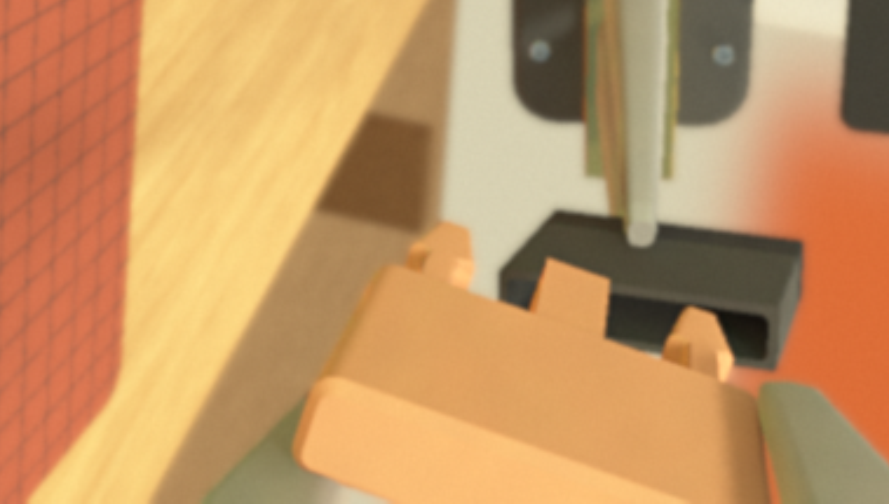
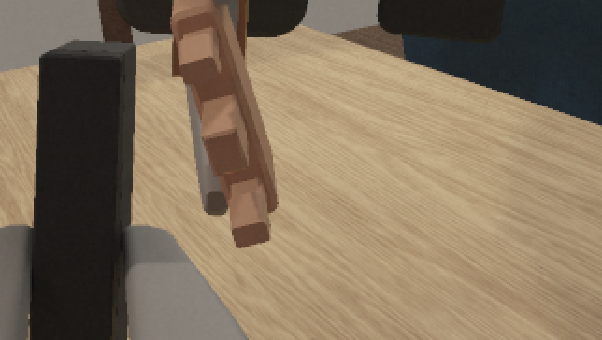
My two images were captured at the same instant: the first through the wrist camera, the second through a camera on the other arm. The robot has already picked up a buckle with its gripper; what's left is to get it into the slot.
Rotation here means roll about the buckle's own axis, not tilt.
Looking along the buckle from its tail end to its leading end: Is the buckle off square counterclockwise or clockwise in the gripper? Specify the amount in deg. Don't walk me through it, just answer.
Clockwise, 18.4 deg
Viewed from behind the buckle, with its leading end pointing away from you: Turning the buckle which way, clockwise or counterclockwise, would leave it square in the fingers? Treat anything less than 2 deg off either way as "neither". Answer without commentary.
Counterclockwise
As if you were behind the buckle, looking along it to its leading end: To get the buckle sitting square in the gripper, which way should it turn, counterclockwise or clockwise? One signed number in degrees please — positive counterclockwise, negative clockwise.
18.4
